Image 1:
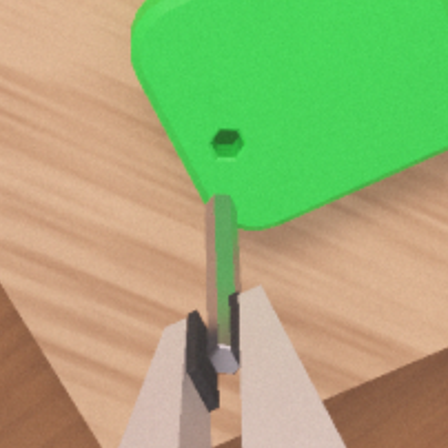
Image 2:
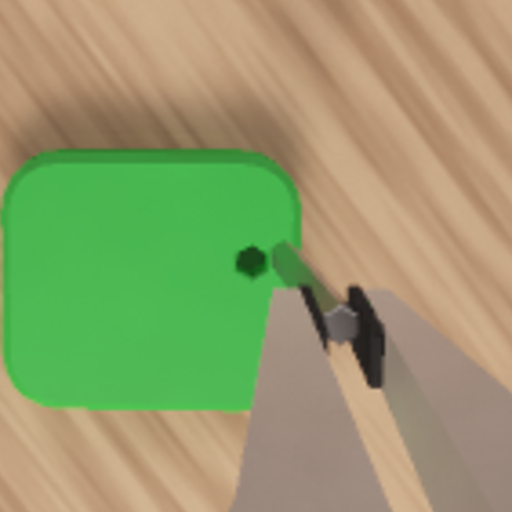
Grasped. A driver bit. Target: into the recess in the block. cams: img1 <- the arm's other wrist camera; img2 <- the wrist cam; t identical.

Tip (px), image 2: (283, 255)
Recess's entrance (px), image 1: (227, 145)
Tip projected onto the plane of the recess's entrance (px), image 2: (274, 241)
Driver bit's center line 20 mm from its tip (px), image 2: (304, 281)
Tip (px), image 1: (220, 205)
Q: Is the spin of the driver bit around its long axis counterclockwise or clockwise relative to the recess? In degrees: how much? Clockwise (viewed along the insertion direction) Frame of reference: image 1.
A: 0°
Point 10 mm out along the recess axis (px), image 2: (257, 273)
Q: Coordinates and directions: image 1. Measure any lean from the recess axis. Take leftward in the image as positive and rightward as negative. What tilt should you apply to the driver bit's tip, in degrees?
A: 2°
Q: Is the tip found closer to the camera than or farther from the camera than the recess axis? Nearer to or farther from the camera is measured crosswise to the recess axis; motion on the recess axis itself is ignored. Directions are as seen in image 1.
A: Farther
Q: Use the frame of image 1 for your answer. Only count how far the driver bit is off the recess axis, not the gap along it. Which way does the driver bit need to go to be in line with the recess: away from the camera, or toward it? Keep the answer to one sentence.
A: It needs to go toward the camera.
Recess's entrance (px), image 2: (251, 261)
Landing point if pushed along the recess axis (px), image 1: (216, 172)
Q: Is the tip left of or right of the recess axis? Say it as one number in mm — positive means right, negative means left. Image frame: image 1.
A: -2.5
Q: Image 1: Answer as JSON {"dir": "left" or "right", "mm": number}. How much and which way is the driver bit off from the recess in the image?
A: {"dir": "left", "mm": 2.5}
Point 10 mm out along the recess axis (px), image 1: (231, 169)
